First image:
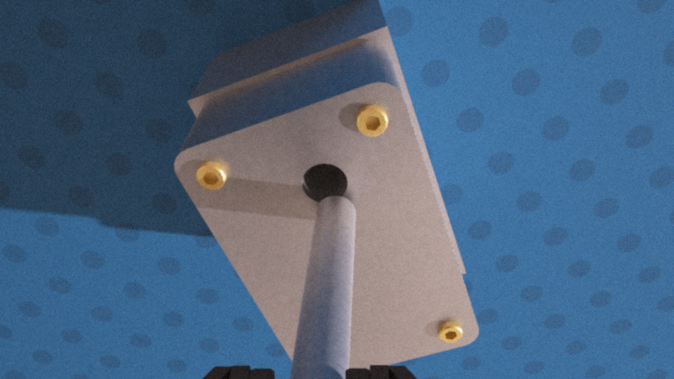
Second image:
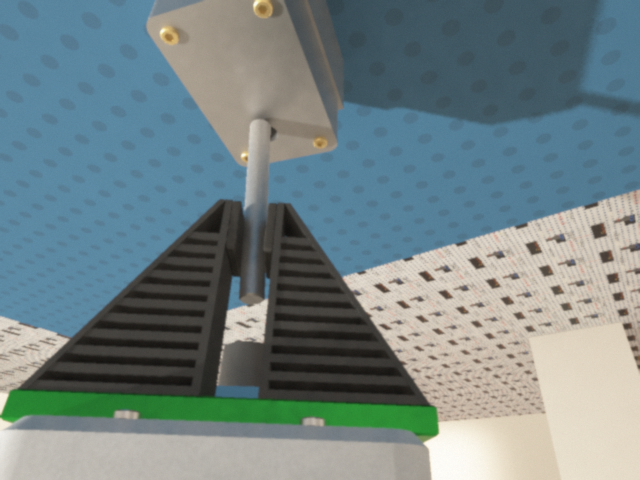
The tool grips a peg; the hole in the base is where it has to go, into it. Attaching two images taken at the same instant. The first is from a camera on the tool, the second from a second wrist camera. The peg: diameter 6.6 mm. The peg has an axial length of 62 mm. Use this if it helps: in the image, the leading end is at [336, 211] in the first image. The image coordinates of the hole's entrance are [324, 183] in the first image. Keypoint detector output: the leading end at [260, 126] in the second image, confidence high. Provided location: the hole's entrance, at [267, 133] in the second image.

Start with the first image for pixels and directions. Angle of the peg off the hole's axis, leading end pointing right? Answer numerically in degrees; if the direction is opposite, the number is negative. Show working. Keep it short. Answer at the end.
Leading end at [336, 211]
30 mm back along its center line: [321, 354]
If it were straight, that would be at [337, 354]
The difference has a component of 16.3 px left
At about 8.5 px/mm, that's 16.3 / 8.5 = 1.9 mm
Its rear end leans asin(1.9 / 30) = 4° that way, so its leading end points right
So: +4

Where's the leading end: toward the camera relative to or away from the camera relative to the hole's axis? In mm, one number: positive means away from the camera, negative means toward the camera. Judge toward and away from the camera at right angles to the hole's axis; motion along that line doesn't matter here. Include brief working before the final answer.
The first image: leading end at [336, 211], hole at [324, 183]
The second image: leading end at [260, 126], hole at [267, 133]
Let g be the gap along the axis, d the offset away from the first image's camera, and s the offset to the right in the first image
s ≈ 1.9 mm
In the first image it looks 4.5 mm out along the axis: 0.52 g + 0.85 d - 0.02 s = 4.5
In the second image it looks -2.1 mm out along the axis: 0.71 g - 0.7 d + 0.09 s = -2.1
Solving: g = 1.3 mm, d = 4.6 mm
So: +4.6

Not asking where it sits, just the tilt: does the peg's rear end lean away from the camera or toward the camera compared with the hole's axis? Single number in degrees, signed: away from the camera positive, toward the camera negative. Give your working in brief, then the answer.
If it were straight, the peg would be seen about 34° from end-on
It's seen about 34° from end-on
Its rear end leans 34 - 34 = 0°
So: 0
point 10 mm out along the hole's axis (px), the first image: [323, 218]
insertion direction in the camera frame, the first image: [-0.01, -0.53, 0.85]
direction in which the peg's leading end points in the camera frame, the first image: [0.06, -0.53, 0.85]
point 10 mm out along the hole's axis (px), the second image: [264, 155]
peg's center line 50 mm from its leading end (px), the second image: [253, 259]
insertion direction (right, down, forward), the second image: [0.02, -0.85, 0.52]
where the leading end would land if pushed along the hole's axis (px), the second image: [260, 123]
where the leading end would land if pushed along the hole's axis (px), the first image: [336, 206]
